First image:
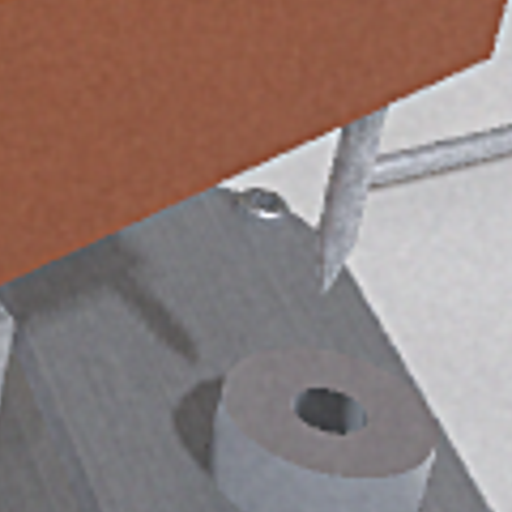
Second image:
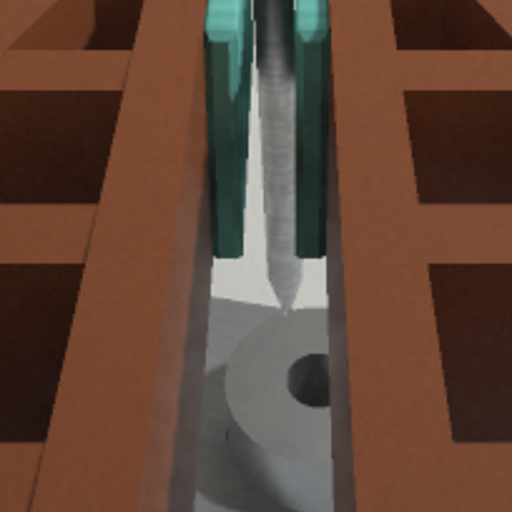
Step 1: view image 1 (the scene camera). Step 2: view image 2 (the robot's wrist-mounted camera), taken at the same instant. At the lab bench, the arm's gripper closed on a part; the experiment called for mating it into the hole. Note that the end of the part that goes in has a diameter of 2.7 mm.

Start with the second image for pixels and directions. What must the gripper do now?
Move the part 0.0025 m right and 0.0012 m away from the camera. Then push it straight in.
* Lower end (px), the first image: [323, 292]
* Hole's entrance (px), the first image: [330, 411]
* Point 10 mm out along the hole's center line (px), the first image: [361, 290]
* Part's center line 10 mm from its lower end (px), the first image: [352, 165]
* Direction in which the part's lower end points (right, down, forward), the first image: [-0.12, 0.88, 0.45]
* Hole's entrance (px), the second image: [318, 379]
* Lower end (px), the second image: [287, 314]
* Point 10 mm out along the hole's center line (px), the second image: [320, 286]
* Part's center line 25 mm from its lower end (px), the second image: [275, 41]
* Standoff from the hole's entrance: 0.0084 m
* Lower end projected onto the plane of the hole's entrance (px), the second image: [287, 391]
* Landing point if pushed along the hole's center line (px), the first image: [297, 391]
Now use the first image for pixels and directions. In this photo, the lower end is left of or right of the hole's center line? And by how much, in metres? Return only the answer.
Left, 0.0025 m
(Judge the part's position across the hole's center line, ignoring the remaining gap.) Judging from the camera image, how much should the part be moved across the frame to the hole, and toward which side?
2.5 mm toward the right
